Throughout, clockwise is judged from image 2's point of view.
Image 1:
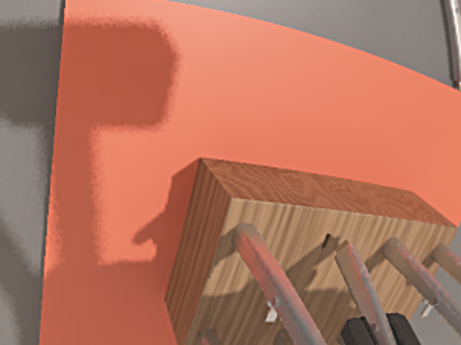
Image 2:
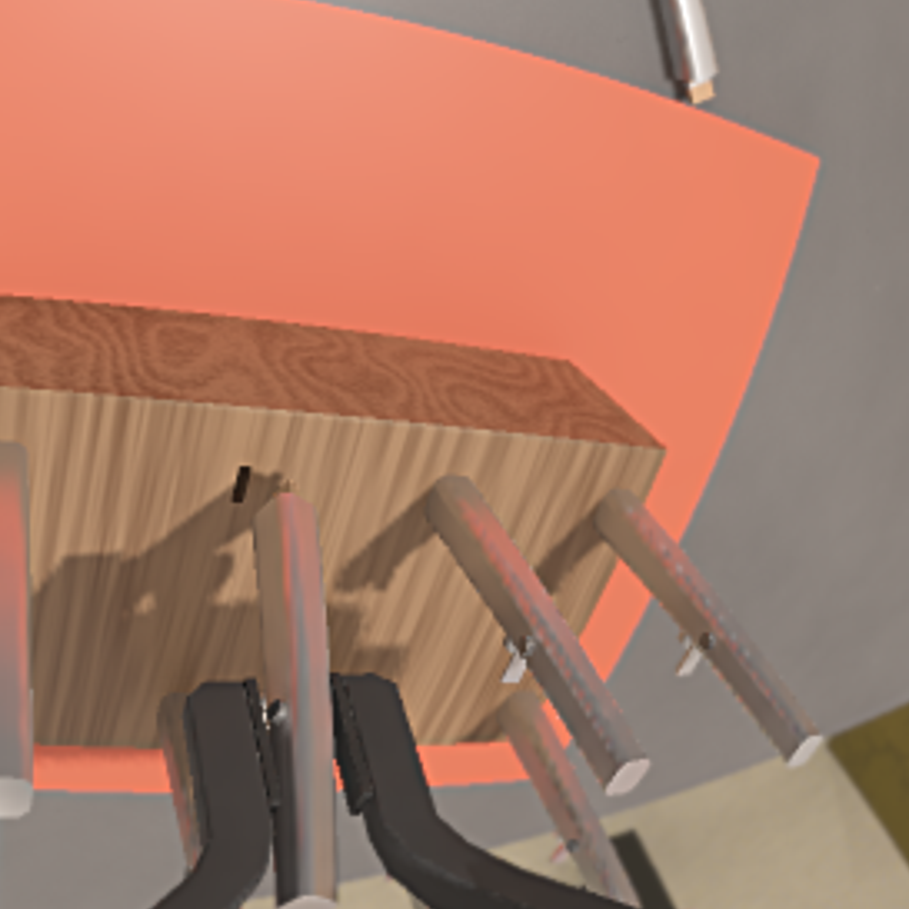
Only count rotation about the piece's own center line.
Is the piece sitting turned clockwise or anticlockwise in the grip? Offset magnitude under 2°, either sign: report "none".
clockwise
